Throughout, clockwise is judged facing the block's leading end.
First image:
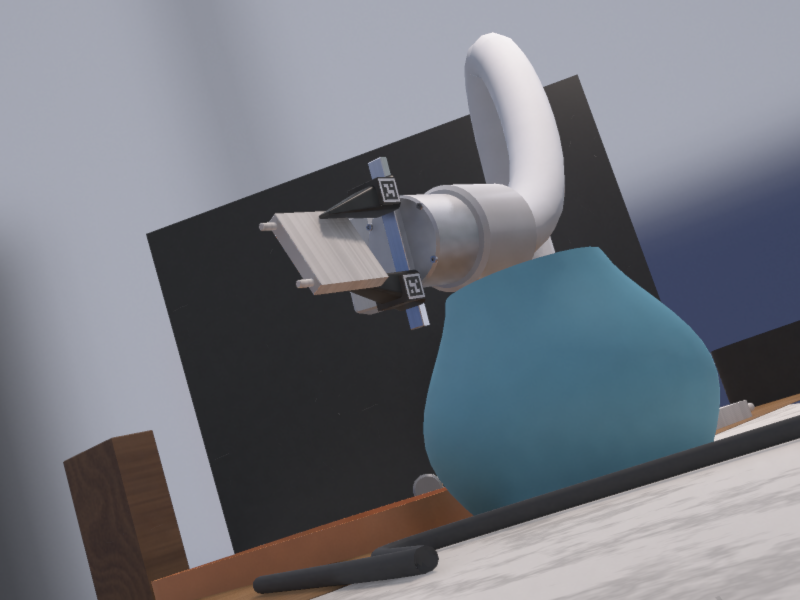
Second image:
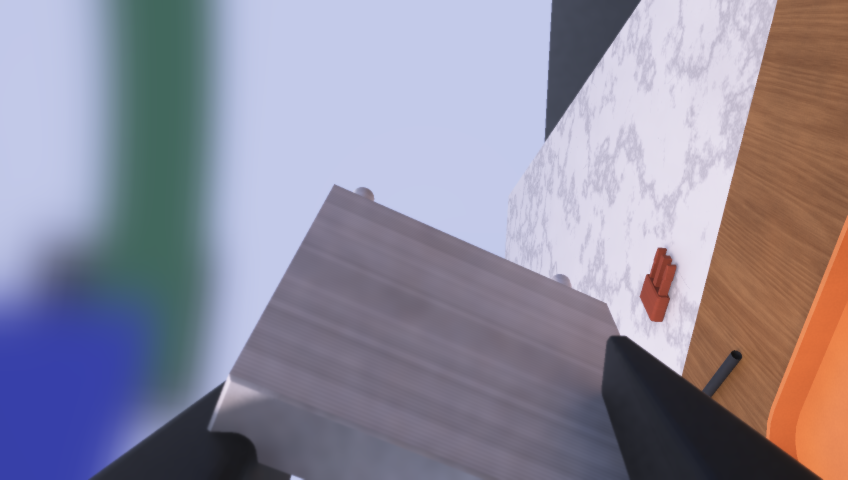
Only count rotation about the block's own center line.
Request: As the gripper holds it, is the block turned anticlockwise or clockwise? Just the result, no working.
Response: anticlockwise
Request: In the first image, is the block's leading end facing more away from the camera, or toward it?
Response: toward
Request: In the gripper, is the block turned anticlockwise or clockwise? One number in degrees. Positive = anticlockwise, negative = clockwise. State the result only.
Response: 25
